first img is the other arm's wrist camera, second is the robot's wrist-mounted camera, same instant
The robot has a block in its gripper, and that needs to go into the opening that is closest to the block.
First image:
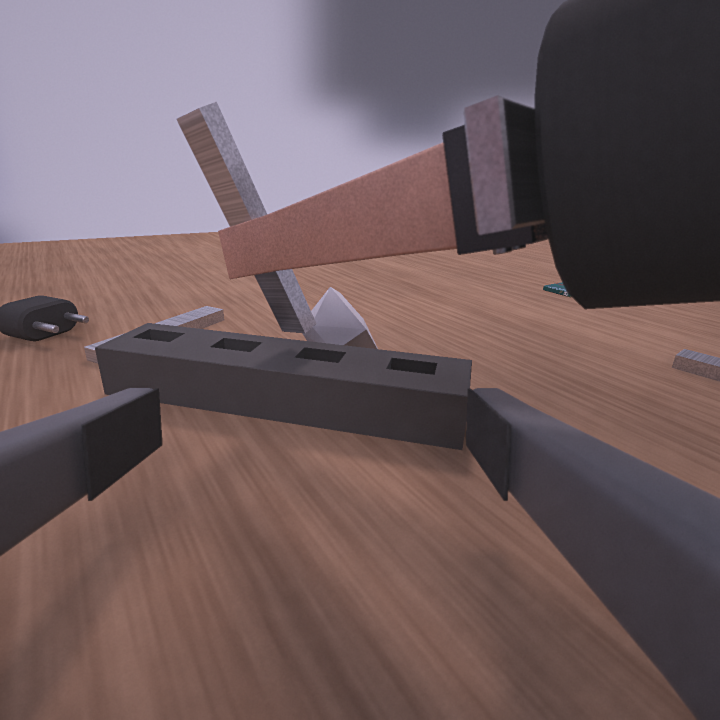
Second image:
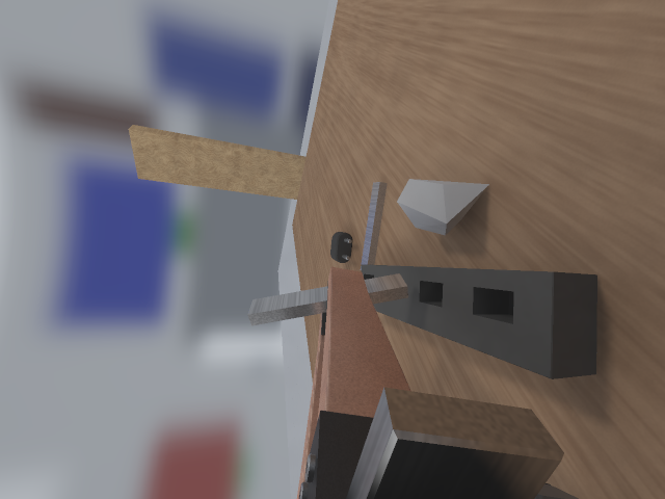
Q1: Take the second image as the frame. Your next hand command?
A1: Swing the block's tail end 12° up in the image and 19° towards the camera, pivoting on its tip. Twist it 24° counterclockwise, as seen from its tail end. Move the block 3.9 mm down in the image and 10.4 mm towards the camera. Then slide it straight in.
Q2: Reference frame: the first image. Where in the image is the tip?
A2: (299, 327)
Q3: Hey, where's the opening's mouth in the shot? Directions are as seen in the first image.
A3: (320, 354)
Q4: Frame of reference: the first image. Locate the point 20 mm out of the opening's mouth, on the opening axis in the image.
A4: (320, 310)
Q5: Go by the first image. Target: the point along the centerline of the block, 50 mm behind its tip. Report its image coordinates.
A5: (247, 217)
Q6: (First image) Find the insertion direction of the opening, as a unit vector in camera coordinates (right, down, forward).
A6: [-0.02, 0.92, 0.39]
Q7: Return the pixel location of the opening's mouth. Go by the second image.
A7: (430, 293)
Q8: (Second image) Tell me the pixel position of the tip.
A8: (403, 285)
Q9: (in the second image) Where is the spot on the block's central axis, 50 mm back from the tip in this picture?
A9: (318, 300)
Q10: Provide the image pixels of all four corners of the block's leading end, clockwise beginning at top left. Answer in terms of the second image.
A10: (399, 273), (407, 286), (408, 297), (400, 284)
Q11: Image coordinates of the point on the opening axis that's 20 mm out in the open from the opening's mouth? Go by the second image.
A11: (398, 292)
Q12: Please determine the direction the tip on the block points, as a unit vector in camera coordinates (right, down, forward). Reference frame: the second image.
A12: [0.98, -0.17, 0.02]
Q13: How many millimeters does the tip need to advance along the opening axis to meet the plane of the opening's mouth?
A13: 10.2 mm
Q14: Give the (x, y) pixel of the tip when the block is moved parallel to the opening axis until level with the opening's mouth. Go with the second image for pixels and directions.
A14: (418, 285)
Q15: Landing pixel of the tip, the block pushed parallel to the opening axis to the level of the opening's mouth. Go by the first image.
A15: (299, 349)
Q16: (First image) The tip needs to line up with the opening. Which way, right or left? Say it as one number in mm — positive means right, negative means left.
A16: 9.0
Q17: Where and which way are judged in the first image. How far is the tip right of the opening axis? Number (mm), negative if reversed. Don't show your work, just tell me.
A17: -9.0
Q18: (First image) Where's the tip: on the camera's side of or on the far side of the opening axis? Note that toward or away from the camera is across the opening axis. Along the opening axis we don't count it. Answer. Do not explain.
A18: far side
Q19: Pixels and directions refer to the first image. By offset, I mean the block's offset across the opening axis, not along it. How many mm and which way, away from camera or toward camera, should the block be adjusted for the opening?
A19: 6.5 mm toward the camera.
